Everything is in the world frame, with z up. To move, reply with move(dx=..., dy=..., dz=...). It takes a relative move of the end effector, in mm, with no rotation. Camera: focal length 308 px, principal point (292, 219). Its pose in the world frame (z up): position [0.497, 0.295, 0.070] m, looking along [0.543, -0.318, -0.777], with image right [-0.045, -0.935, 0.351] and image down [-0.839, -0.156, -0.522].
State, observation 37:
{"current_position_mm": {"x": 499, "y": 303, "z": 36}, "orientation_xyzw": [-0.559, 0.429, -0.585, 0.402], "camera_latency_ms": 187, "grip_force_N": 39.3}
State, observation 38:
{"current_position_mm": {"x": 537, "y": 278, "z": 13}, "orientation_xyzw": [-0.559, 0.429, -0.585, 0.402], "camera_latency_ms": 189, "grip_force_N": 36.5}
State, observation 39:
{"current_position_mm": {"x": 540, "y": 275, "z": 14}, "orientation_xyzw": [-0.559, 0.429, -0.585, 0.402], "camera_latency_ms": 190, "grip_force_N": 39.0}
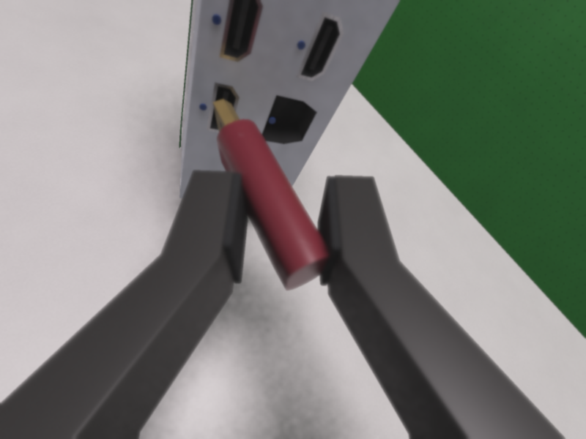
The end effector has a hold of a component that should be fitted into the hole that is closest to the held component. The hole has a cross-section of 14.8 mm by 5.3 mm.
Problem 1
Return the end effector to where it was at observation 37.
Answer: move(dx=-41, dy=28, dz=22)
